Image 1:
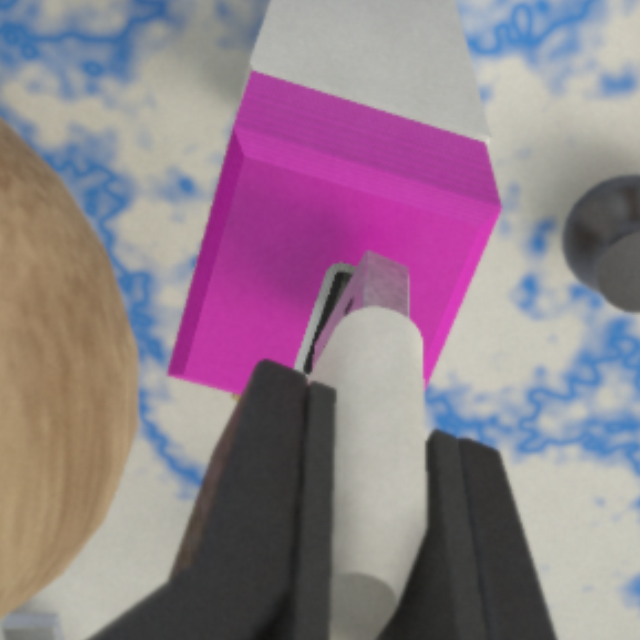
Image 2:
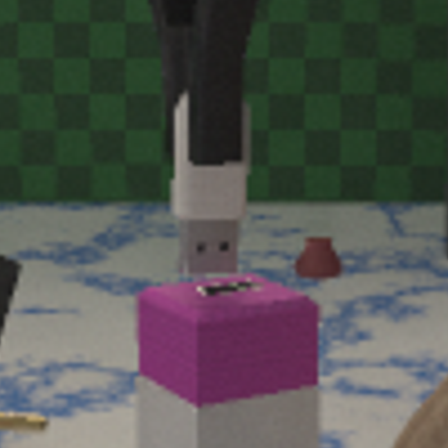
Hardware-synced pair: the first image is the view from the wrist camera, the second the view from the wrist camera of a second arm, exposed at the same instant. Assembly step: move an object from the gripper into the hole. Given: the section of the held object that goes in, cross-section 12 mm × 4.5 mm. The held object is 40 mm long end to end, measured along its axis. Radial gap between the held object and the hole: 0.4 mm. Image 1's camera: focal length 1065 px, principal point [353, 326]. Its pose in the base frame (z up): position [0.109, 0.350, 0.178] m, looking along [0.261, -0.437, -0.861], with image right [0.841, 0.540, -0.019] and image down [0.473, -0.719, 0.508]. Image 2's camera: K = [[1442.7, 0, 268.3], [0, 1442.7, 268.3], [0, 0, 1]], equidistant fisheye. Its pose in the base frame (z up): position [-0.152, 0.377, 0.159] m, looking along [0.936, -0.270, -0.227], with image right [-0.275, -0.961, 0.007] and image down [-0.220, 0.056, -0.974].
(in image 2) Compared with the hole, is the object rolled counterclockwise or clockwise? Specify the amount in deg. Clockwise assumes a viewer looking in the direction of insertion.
clockwise, 8 degrees
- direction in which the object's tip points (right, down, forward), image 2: [-0.04, 0.97, 0.23]
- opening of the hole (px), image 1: [343, 329]
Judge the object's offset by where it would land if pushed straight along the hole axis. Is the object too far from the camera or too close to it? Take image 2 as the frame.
Too close to the camera, by 2.3 mm.
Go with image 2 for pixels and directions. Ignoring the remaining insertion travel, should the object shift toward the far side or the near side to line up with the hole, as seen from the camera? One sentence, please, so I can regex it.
It should shift toward the far side.
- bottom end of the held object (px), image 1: [361, 306]
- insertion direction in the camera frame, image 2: [-0.01, 0.97, 0.23]
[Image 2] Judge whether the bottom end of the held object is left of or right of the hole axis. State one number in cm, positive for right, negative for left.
-0.47
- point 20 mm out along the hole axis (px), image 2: [230, 195]
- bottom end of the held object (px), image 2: [207, 271]
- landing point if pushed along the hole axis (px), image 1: [361, 286]
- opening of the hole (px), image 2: [229, 287]
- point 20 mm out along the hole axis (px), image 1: [336, 449]
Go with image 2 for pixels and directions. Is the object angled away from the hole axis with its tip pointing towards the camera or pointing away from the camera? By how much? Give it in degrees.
0 degrees
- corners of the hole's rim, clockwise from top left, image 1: [336, 269], [387, 283], [349, 385], [300, 372]
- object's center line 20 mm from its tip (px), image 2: [210, 178]
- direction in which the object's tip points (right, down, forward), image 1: [0.04, -0.53, 0.85]
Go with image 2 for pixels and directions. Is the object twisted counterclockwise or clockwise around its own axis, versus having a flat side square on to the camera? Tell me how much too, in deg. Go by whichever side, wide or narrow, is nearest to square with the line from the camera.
Hard to tell from this view: probably between 10 degrees counterclockwise and 47 degrees counterclockwise. I'd look again from closer, or from another side.
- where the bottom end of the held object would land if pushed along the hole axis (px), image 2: [207, 290]
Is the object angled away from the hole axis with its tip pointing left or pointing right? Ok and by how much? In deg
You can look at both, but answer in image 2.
left, 2 degrees
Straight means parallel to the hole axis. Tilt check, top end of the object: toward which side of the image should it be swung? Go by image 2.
Left
